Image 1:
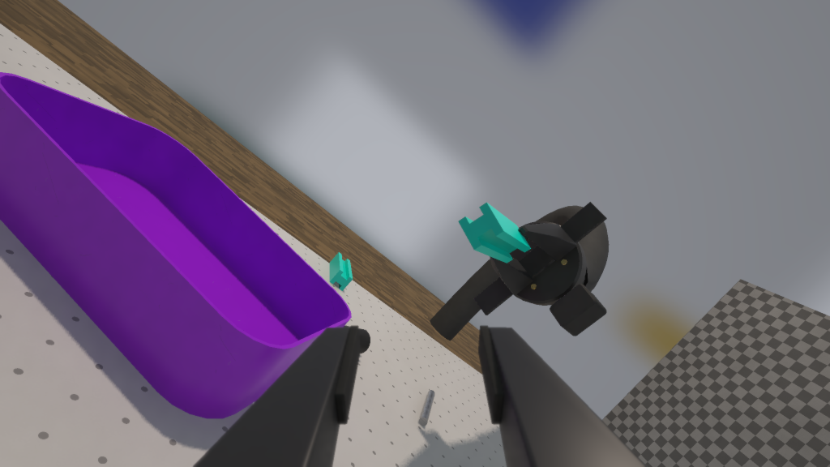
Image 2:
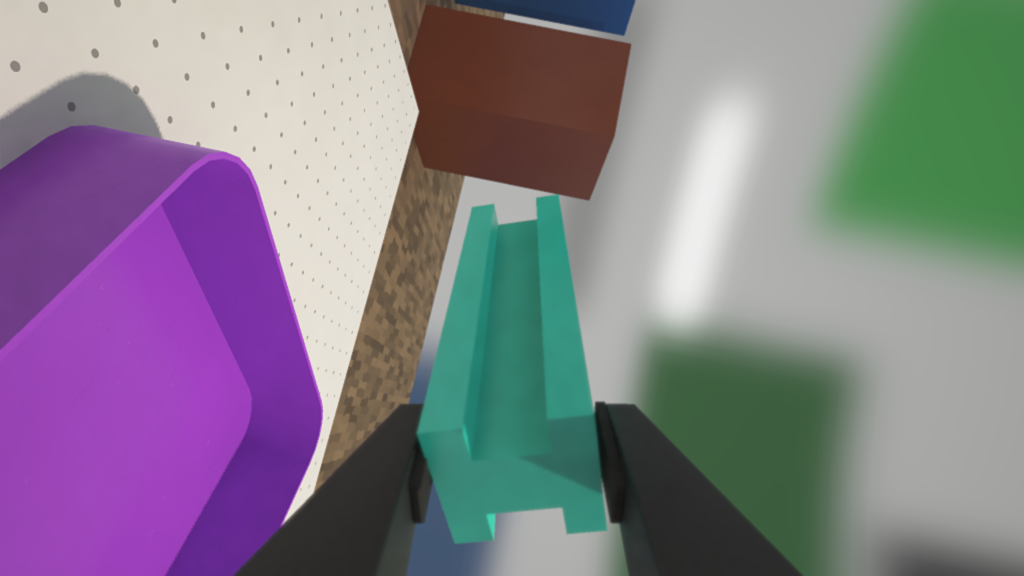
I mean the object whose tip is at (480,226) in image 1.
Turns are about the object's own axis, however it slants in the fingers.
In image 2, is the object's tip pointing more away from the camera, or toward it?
Away
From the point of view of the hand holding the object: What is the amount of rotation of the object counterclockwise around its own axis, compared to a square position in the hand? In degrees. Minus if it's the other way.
9
